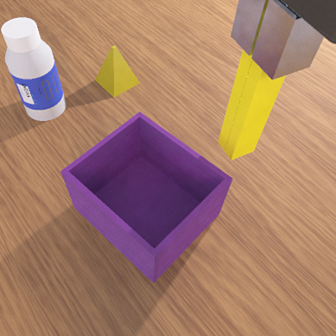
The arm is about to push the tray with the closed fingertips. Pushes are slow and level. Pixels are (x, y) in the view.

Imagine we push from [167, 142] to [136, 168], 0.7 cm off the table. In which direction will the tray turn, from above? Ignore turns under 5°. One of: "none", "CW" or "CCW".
CCW
